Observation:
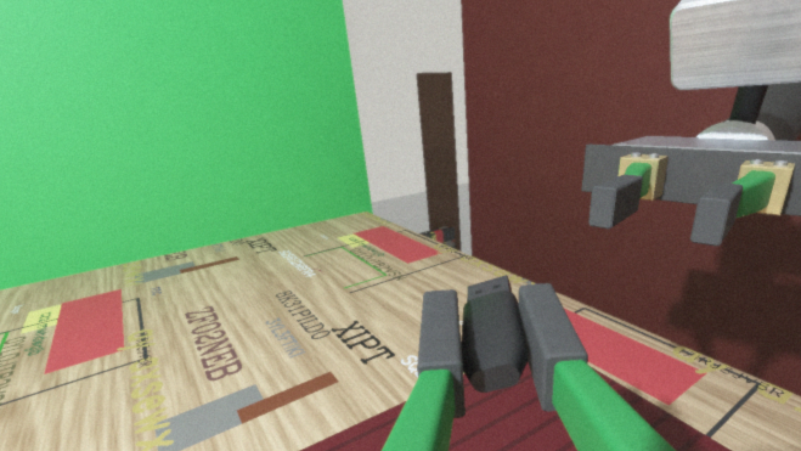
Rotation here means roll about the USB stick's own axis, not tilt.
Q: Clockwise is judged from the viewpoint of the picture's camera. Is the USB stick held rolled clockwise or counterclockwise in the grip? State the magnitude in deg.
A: 16° counterclockwise
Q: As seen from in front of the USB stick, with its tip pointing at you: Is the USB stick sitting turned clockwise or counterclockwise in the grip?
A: clockwise
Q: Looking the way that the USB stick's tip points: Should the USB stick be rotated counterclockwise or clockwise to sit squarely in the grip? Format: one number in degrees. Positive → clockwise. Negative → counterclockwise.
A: 16
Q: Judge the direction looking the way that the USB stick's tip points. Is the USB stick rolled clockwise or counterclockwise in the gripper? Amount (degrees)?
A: 16° counterclockwise
